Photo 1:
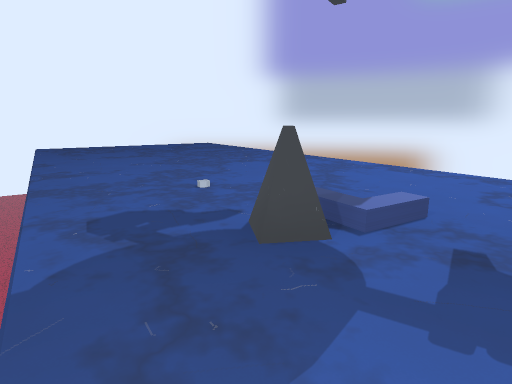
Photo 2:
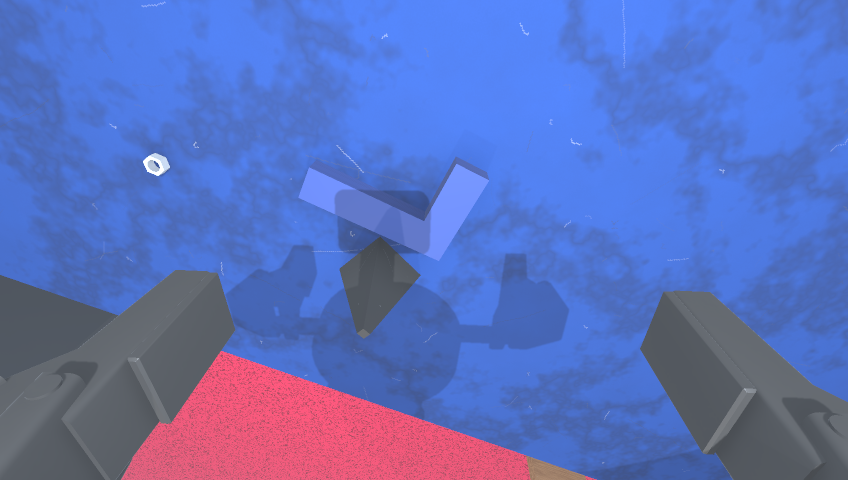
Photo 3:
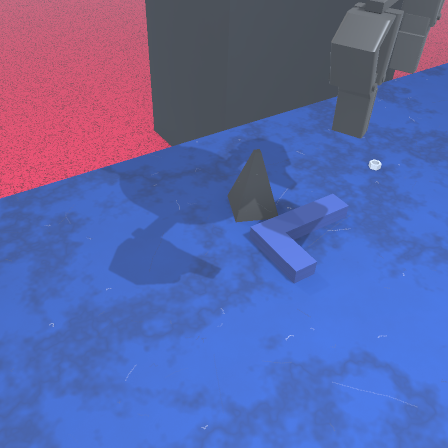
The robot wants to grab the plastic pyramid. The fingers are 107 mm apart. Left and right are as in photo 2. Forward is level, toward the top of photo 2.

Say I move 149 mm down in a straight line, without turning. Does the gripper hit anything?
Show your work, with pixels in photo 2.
Path of the gripper's tip: (434, 311) to (441, 146)
Height above the table: 178 mm to 29 mm
Nothing is in the way.
Answer: No.
